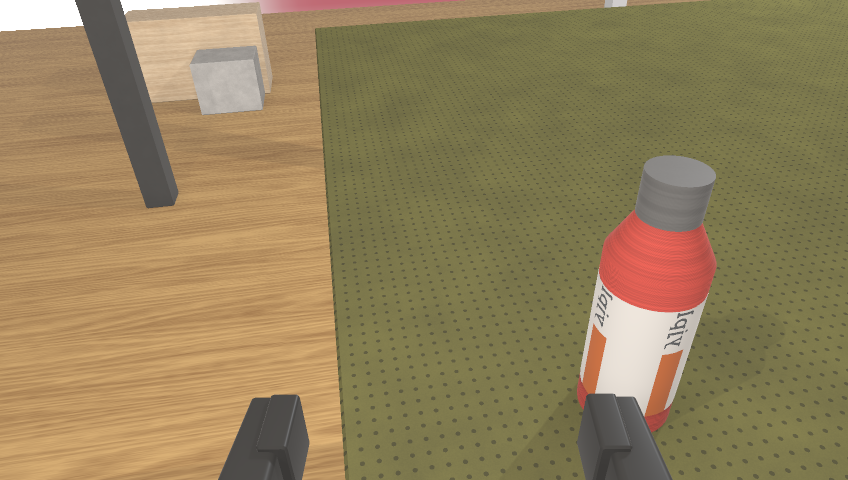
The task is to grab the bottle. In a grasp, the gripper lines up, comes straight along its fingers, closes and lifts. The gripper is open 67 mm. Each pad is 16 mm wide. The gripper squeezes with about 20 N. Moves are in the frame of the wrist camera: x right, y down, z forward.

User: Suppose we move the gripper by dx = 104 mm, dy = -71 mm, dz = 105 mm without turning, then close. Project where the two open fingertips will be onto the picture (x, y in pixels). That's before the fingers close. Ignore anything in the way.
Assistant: [600, 175] and [761, 173]

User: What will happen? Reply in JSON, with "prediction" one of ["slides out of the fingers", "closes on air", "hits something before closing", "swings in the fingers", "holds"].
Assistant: {"prediction": "holds"}

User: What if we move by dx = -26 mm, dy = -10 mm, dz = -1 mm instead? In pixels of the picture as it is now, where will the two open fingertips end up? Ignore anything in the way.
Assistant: [198, 378] and [475, 377]

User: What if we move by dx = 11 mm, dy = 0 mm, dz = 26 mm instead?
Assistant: [360, 391] and [594, 391]

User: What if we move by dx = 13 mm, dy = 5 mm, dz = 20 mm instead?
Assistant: [367, 416] and [609, 416]

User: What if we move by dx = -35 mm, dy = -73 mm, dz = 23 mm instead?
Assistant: [198, 136] and [433, 132]

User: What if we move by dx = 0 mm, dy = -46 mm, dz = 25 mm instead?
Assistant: [322, 232] and [557, 229]

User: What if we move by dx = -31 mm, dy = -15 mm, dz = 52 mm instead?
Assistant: [245, 326] and [446, 324]
